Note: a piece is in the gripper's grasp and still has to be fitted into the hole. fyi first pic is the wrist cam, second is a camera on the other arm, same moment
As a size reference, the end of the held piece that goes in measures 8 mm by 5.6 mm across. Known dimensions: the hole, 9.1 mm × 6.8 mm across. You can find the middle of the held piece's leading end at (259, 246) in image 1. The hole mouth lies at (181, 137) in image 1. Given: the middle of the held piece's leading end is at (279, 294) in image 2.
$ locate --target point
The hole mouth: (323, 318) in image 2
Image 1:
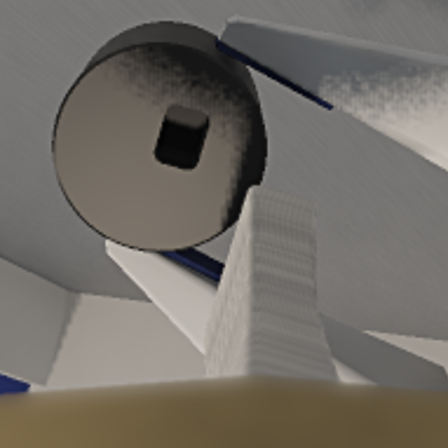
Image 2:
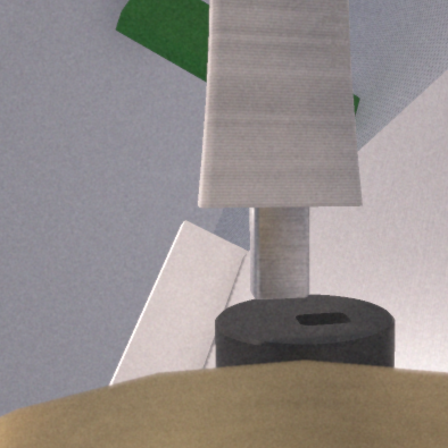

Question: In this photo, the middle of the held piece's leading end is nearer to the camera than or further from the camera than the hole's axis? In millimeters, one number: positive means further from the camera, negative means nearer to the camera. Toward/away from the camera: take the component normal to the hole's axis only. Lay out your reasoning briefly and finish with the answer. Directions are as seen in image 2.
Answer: Tip at (279, 294), hole at (323, 318)
Gap along the axis ≈ 8.5 mm
Pushed straight in, it lands at (280, 351)
Its miss has a component of 32.5 px nearer to the camera
Scale that way ≈ 1.97 px/mm
Offset = 32.5 / 1.97 = 16.5 mm
So: -16.5

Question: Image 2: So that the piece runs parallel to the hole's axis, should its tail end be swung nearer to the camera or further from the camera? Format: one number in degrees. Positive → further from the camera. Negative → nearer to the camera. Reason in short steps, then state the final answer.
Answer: Tip at (279, 294)
30 mm back along its center line: (278, 83)
If it were straight, that would be at (277, 81)
The difference has a component of 1.2 px further from the camera
At about 0.88 px/mm, that's 1.2 / 0.88 = 1.4 mm
Its tail end leans asin(1.4 / 30) = 3° that way, so its tip points nearer to the camera
So: -3

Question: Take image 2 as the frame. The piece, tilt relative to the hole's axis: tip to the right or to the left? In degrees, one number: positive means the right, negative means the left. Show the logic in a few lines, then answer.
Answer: Tip at (279, 294)
30 mm back along its center line: (278, 83)
If it were straight, that would be at (277, 81)
The difference has a component of 0.8 px to the right
At about 7.23 px/mm, that's 0.8 / 7.23 = 0.1 mm
Its tail end leans asin(0.1 / 30) = 0° that way
So: 0

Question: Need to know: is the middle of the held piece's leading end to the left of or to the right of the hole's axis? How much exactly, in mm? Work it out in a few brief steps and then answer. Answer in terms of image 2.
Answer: Tip at (279, 294), hole at (323, 318)
Gap along the axis ≈ 8.5 mm
Pushed straight in, it lands at (280, 351)
Its miss has a component of 42.9 px to the left
Scale that way ≈ 6.27 px/mm
Offset = 42.9 / 6.27 = 6.8 mm
So: Left, 6.8 mm
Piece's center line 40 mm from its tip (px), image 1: (259, 345)
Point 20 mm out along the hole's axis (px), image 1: (178, 169)
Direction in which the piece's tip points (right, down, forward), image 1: [0.03, -0.14, 0.99]
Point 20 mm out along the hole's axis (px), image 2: (323, 204)
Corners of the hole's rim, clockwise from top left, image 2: (293, 315), (343, 311), (354, 322), (301, 326)
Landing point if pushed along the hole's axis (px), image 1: (257, 229)

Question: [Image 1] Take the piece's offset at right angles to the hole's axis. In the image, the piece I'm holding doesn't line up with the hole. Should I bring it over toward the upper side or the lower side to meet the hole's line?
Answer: upper

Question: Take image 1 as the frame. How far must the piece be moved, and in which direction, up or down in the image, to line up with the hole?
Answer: 13.9 mm up

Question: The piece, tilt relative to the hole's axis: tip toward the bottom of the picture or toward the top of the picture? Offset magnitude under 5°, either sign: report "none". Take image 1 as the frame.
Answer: none
